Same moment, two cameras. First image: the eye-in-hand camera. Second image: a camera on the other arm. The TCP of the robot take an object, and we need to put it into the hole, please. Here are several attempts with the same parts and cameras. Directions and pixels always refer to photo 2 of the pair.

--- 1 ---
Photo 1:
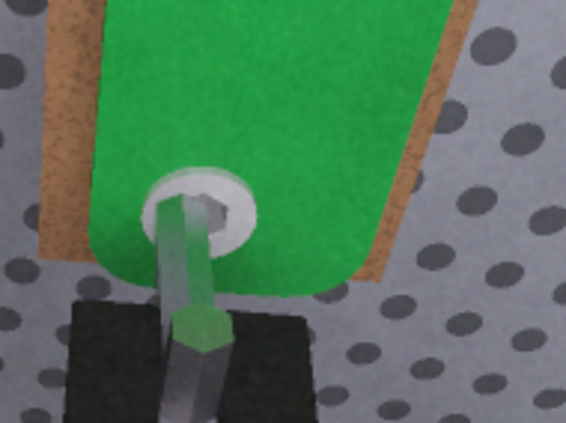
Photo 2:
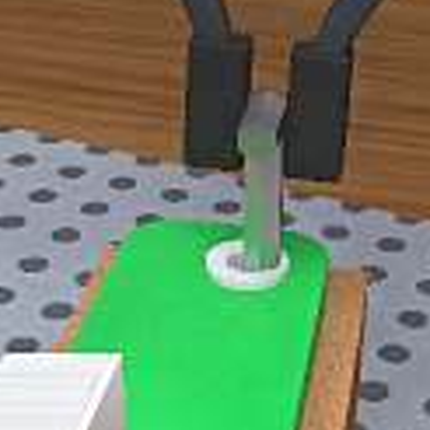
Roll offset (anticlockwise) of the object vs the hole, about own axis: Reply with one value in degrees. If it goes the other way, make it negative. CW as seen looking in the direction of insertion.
0
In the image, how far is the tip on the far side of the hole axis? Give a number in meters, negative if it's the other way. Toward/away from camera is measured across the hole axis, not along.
-0.0023
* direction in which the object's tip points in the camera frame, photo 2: [-0.06, 0.94, 0.34]

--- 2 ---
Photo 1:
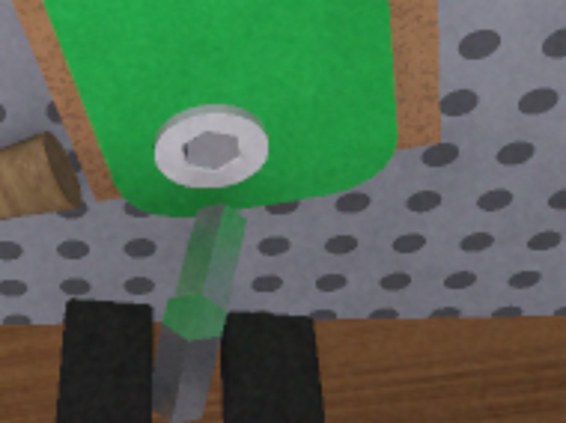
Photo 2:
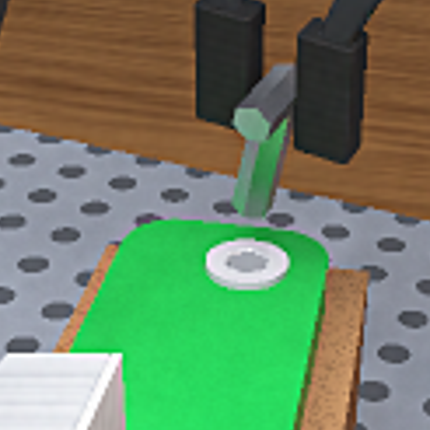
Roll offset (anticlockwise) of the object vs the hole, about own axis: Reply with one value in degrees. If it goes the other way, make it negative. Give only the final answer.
-18
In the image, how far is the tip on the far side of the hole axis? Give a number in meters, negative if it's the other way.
0.0032
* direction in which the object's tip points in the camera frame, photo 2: [-0.25, 0.76, 0.60]

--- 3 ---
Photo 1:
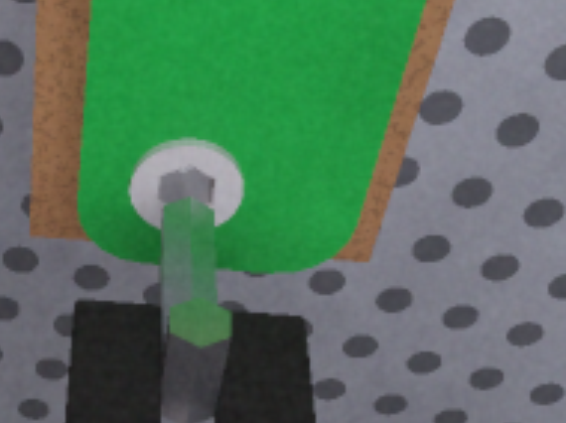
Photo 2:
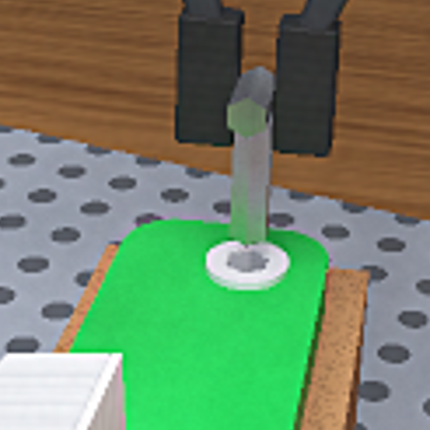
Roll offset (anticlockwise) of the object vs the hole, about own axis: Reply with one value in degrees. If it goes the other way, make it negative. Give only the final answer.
0
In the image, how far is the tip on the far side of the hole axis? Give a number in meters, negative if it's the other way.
0.0000
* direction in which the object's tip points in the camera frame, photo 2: [-0.09, 0.93, 0.36]
